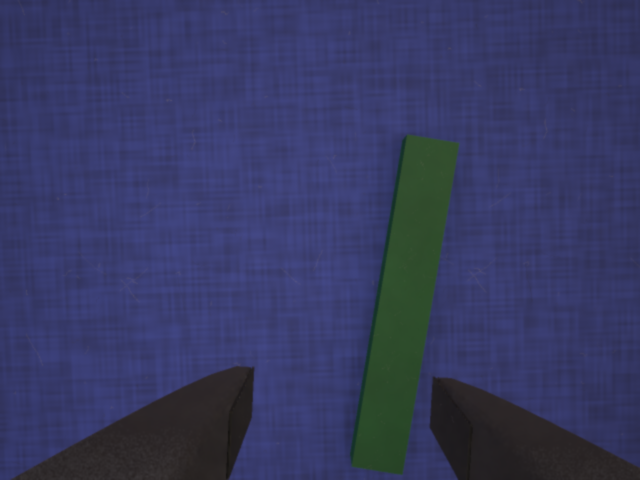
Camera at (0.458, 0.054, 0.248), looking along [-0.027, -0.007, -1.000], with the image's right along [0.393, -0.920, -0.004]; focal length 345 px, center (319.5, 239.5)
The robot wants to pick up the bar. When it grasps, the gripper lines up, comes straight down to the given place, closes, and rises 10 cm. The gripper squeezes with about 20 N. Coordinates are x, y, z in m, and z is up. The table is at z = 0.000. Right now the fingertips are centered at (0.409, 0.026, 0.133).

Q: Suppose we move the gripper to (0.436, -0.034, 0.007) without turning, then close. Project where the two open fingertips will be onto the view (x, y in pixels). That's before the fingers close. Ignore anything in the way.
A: (381, 306) and (466, 311)

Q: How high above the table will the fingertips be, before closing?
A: 0.007 m

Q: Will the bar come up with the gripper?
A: No
